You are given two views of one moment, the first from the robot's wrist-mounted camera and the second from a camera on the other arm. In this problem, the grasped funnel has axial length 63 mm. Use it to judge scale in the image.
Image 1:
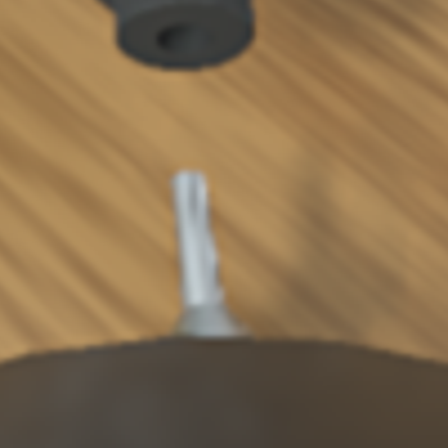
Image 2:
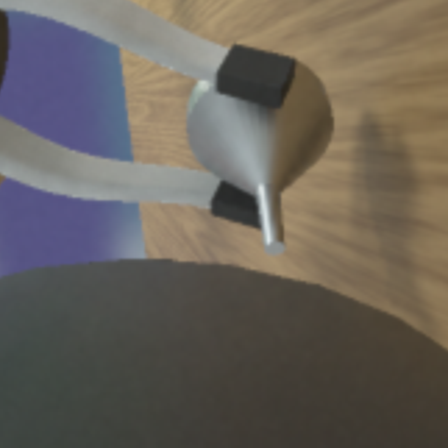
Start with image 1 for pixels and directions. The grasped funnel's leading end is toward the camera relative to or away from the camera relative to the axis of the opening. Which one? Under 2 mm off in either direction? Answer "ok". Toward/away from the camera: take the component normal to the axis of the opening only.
Away
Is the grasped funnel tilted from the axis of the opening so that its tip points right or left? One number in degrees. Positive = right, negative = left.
-5
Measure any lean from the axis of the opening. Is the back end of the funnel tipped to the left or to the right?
right
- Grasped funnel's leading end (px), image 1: (187, 178)
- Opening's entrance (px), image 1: (184, 39)
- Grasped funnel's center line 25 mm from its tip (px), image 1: (204, 318)
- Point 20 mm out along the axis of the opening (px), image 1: (188, 161)
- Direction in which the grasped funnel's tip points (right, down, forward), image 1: [-0.12, -0.92, 0.37]
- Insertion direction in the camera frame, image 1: [-0.03, -0.91, 0.41]
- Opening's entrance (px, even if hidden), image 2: (159, 280)
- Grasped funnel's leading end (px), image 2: (274, 248)
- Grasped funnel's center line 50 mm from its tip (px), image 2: (261, 137)
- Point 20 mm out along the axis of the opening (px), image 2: (159, 224)
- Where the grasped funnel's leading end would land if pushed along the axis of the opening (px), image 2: (278, 273)
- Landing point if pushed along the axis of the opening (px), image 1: (186, 132)
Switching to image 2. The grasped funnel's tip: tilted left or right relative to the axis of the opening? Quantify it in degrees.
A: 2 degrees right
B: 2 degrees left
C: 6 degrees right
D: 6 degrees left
B
